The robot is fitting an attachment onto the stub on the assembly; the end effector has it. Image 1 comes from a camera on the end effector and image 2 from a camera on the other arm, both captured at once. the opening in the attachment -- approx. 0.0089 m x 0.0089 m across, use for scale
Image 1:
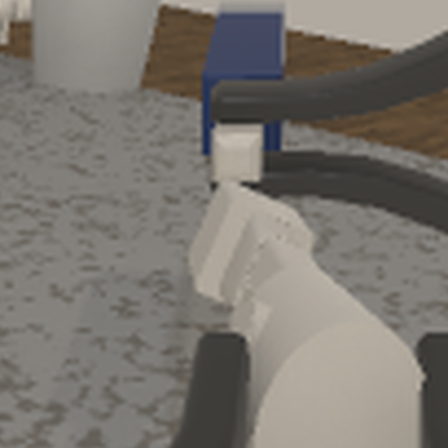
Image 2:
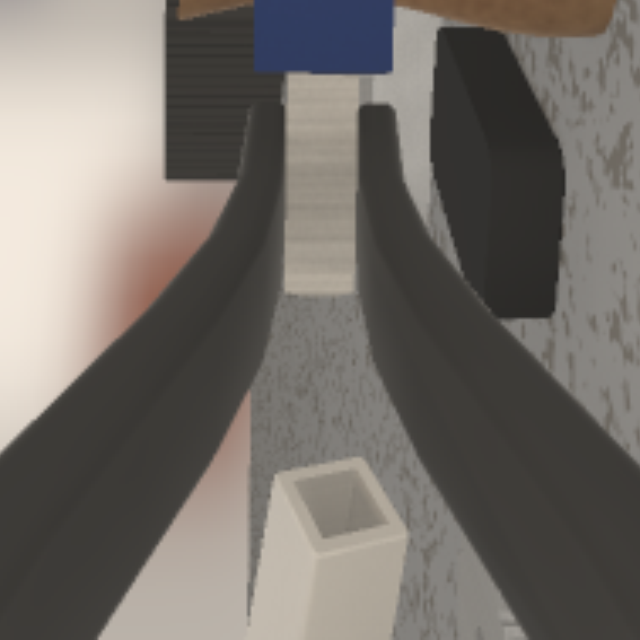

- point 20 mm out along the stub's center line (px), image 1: (231, 200)
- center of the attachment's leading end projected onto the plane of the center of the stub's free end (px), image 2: (344, 294)
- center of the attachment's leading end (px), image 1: (242, 235)
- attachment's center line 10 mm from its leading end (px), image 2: (326, 586)
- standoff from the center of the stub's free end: 26.9 mm

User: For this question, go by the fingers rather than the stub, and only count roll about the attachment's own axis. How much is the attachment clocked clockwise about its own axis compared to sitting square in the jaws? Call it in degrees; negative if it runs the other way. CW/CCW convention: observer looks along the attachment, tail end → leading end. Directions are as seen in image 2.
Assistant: 24
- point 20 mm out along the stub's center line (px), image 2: (316, 435)
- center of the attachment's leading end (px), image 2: (340, 502)
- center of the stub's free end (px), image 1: (236, 161)

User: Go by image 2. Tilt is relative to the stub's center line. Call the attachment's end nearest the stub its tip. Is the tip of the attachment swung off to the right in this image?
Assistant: Yes.
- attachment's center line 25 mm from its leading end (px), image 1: (259, 269)
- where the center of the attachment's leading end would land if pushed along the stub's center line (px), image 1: (247, 179)

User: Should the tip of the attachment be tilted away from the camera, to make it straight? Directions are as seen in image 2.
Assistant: No

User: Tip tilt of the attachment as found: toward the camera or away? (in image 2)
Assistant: As found, the tip is tilted 7° away from the camera.

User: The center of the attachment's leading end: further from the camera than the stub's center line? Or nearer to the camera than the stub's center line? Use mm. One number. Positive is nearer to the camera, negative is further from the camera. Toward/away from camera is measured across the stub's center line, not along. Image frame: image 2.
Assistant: 2.0

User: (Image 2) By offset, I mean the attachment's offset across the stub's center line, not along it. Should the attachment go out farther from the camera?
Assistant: Yes
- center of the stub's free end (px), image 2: (319, 282)

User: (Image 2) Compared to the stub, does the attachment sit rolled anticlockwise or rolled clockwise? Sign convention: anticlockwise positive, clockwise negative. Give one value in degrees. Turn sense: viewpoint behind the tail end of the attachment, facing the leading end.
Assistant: -25
